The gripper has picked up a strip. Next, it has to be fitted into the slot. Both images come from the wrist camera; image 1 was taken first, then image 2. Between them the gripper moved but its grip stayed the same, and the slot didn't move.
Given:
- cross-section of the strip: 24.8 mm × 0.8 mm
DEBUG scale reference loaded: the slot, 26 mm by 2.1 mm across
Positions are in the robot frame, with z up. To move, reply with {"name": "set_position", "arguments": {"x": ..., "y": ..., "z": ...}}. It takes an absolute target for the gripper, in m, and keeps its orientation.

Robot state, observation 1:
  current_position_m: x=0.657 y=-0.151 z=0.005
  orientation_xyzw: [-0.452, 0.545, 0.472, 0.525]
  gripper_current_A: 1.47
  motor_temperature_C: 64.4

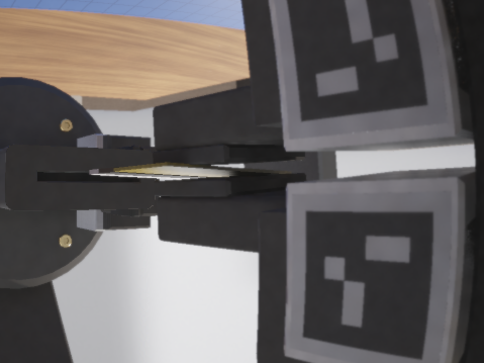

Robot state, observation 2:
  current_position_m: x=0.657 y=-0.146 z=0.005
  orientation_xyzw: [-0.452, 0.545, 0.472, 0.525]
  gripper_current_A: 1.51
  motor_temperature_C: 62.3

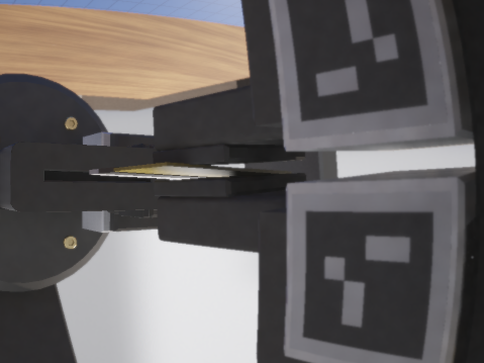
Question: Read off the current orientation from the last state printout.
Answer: [-0.452, 0.545, 0.472, 0.525]
